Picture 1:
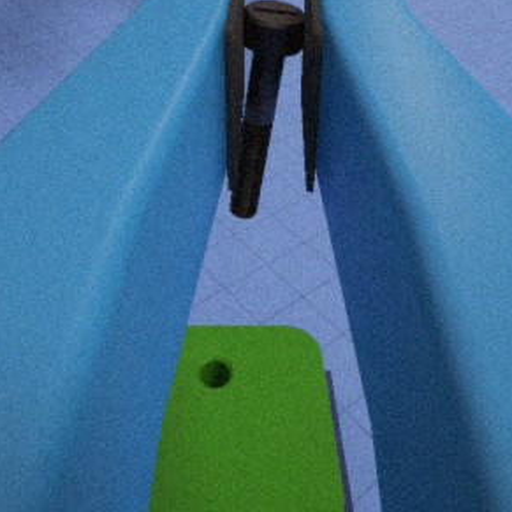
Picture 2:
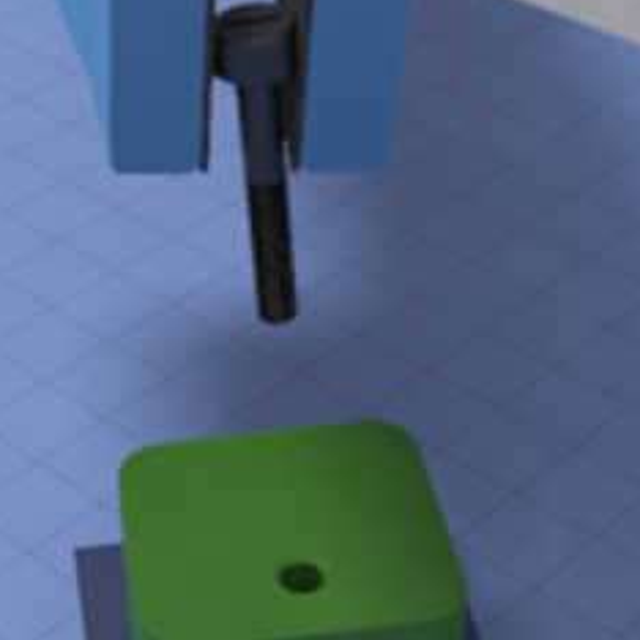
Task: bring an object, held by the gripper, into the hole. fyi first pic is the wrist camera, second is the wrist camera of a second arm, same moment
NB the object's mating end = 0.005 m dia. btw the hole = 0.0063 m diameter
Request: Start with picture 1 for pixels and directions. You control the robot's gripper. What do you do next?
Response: Swing the object's top 4 degrees left, pivoting on its tip. Move the object 3 mm left. Then slide it straight in.
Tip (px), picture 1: (243, 209)
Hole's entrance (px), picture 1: (214, 372)
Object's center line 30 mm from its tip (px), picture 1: (268, 55)
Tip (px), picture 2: (277, 314)
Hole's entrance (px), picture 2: (302, 574)
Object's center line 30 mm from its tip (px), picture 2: (257, 83)
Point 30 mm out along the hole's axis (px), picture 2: (304, 398)
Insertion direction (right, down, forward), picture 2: [0.04, 0.70, 0.71]
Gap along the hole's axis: 43 mm
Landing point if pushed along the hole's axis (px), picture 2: (278, 576)
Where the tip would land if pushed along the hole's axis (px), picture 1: (230, 372)
